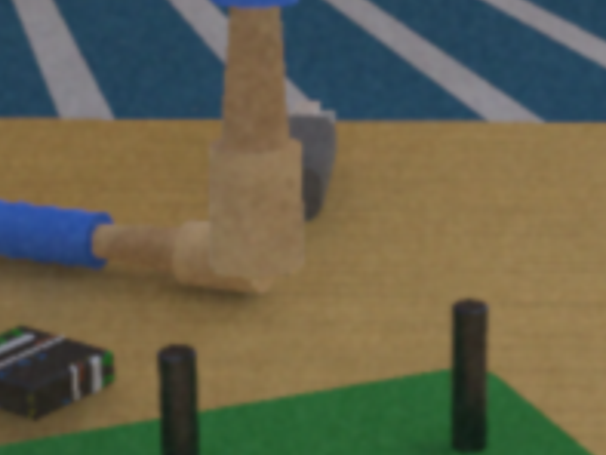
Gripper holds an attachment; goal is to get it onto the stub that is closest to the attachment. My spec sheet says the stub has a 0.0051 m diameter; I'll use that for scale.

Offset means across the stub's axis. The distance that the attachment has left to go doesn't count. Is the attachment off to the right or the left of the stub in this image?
The right
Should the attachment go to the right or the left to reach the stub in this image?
The left
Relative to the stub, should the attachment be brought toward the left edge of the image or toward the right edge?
It should be brought toward the left edge.
